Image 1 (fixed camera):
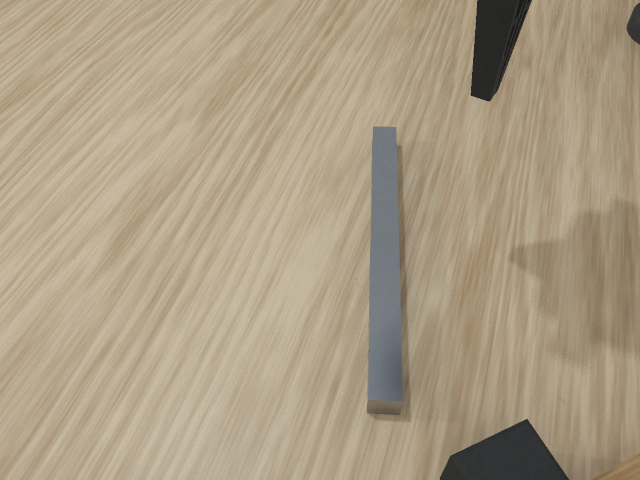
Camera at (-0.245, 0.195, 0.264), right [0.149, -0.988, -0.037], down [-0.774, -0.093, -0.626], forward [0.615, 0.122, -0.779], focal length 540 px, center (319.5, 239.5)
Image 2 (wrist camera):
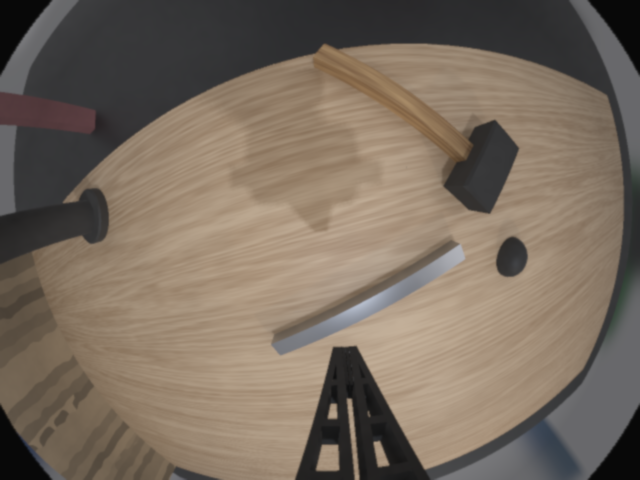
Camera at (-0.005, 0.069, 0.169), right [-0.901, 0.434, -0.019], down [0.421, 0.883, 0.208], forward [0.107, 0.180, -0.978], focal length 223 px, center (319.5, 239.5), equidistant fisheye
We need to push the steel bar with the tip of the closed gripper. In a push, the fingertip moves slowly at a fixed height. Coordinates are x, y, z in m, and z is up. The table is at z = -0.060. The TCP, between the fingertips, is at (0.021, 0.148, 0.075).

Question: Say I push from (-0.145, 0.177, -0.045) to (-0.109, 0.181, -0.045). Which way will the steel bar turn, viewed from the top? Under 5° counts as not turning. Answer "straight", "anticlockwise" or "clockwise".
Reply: straight
